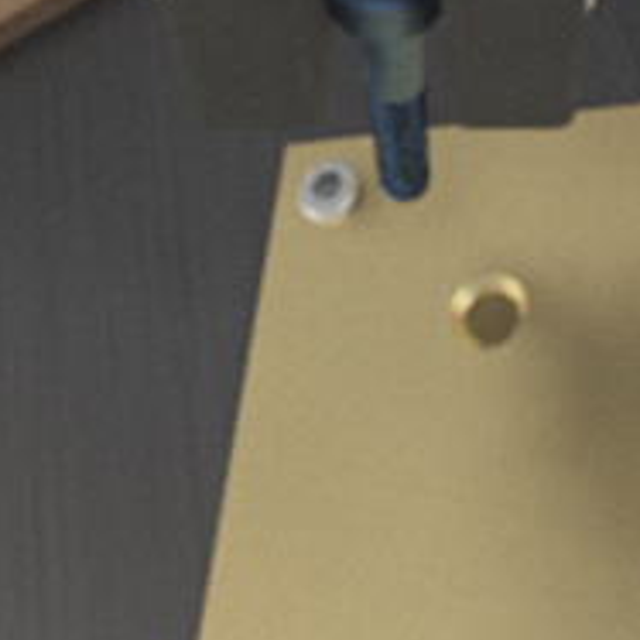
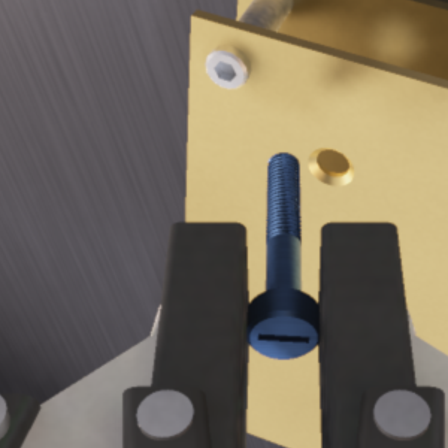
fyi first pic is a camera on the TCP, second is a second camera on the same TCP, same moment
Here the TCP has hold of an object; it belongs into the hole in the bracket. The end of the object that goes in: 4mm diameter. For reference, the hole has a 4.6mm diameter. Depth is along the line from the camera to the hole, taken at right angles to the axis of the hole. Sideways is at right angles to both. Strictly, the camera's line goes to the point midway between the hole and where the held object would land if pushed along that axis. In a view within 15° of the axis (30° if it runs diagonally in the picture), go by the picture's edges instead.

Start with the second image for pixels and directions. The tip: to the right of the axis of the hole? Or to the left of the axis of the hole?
left
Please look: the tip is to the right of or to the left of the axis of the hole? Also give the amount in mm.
5.4 mm left
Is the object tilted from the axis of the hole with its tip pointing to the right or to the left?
left
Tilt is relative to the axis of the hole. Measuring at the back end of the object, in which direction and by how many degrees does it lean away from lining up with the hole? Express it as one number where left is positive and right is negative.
-19°
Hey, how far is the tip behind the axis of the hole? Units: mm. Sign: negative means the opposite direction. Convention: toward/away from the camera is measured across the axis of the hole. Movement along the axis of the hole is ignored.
-5.6
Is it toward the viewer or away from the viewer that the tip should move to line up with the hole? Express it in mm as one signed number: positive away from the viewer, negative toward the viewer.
+5.6
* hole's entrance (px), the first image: (487, 311)
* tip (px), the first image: (405, 181)
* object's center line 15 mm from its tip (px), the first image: (394, 68)
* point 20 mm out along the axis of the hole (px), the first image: (382, 190)
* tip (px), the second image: (283, 163)
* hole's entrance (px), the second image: (331, 167)
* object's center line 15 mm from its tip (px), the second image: (283, 254)
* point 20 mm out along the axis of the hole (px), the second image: (277, 272)
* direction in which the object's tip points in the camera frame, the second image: [0.00, -0.67, 0.75]
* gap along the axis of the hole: 9.4 mm
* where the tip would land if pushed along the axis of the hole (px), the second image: (309, 118)
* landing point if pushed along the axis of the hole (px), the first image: (450, 236)
